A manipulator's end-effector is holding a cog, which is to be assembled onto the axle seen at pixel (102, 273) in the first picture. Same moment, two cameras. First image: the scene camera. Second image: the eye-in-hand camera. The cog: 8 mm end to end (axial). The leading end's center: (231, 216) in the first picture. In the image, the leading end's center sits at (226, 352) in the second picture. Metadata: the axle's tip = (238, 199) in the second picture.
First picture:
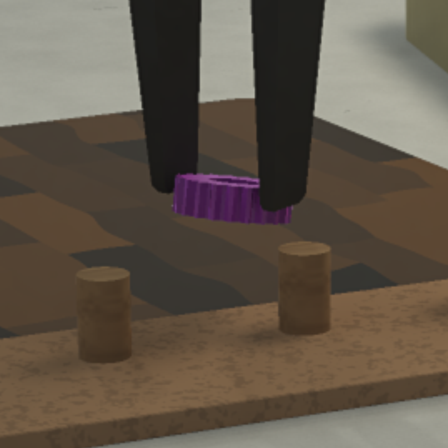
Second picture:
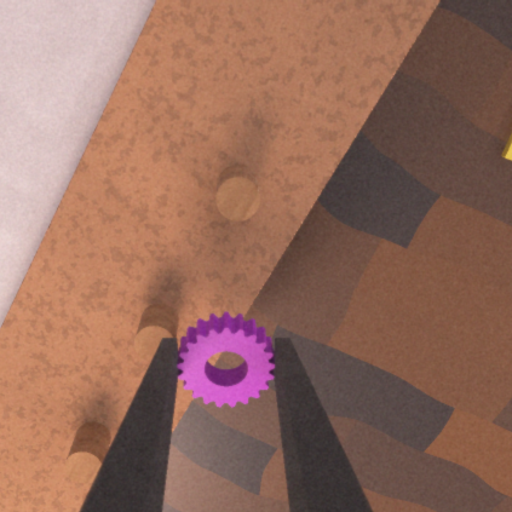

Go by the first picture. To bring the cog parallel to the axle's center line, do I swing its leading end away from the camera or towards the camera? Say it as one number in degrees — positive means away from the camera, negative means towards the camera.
9

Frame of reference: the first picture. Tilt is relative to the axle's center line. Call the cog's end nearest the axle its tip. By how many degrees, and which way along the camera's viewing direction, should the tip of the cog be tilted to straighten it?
9° away from the camera

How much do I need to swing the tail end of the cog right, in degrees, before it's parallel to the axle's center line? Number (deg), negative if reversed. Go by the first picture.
-6

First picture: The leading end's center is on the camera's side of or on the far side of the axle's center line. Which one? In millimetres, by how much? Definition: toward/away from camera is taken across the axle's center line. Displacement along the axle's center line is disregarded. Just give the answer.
30.5 mm to the far side

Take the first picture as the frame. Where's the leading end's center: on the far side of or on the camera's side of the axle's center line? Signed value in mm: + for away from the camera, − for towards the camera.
30.5

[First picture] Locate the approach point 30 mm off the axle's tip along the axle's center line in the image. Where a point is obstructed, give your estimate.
(99, 134)

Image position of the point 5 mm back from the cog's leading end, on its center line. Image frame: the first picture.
(233, 193)

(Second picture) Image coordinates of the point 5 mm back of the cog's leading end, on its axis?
(226, 363)

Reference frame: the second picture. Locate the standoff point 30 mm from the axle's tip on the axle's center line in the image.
(240, 229)

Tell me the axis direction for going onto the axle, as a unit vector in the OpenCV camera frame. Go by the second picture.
[0.00, -0.41, 0.91]

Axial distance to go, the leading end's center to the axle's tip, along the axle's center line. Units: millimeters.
4.1 mm

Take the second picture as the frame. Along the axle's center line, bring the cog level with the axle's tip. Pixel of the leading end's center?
(226, 346)

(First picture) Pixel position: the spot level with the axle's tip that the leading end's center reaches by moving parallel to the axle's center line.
(231, 234)
